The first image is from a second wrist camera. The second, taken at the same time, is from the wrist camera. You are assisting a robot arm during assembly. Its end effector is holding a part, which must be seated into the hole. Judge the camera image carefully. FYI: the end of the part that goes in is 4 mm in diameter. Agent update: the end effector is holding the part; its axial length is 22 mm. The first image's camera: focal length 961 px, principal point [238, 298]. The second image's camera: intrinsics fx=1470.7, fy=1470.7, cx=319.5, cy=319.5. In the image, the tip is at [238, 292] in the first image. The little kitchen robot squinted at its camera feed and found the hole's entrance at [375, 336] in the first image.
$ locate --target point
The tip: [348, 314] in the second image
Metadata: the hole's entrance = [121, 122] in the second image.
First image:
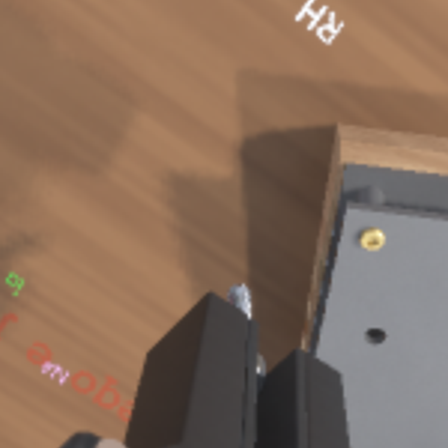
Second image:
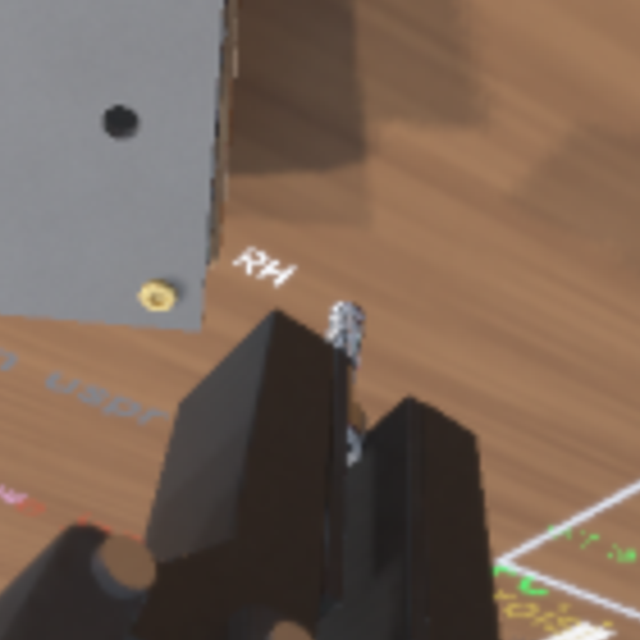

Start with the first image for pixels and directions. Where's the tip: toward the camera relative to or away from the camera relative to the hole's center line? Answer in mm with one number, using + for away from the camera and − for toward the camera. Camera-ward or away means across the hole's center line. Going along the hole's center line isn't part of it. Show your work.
The first image: tip at [238, 292], hole at [375, 336]
The second image: tip at [348, 314], hole at [121, 122]
Let g be the gap along the axis, d the offset away from the first image's camera, and s the offset to the right in the first image
s ≈ -25.2 mm
In the first image it looks -8.7 mm out along the axis: 0.67 g + 0.74 d + 0.07 s = -8.7
In the second image it looks 14.9 mm out along the axis: 0.51 g - 0.82 d + 0.26 s = 14.9
Solving: g = 11.0 mm, d = -19.3 mm
Answer: -19.3

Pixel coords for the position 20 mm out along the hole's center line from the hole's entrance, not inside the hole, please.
[379, 411]

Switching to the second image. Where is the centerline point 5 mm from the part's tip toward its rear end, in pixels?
[343, 341]

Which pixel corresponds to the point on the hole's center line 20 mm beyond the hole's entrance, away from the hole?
[97, 221]

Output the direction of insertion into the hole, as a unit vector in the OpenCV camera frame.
[0.01, -0.61, 0.79]

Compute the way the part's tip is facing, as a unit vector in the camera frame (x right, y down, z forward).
[0.11, -0.60, 0.79]

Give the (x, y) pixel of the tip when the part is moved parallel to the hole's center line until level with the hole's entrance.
[347, 259]

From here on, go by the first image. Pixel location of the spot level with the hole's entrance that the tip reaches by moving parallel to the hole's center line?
[243, 254]
